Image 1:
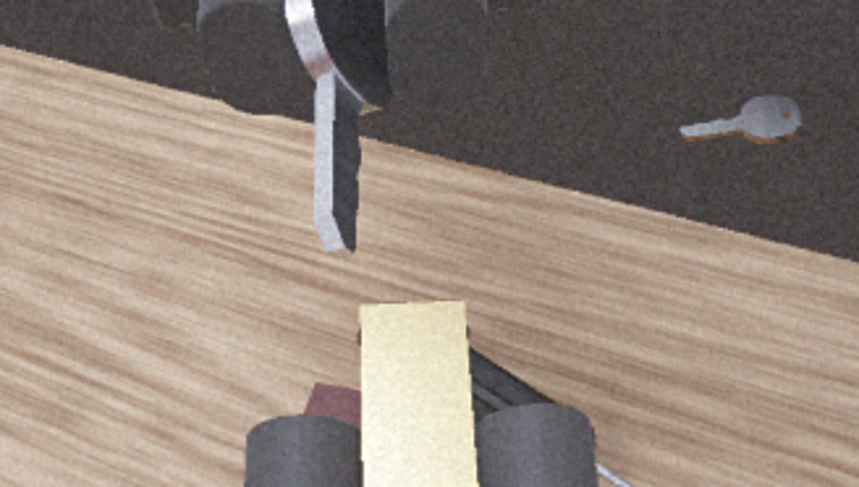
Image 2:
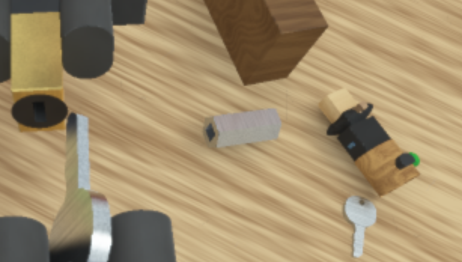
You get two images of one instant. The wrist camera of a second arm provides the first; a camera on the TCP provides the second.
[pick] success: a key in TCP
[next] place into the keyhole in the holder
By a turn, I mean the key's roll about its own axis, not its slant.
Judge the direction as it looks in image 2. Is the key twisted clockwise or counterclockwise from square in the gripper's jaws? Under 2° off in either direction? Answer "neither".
Clockwise
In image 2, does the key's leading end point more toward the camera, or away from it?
Away
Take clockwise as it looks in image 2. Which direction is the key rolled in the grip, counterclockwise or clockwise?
Clockwise
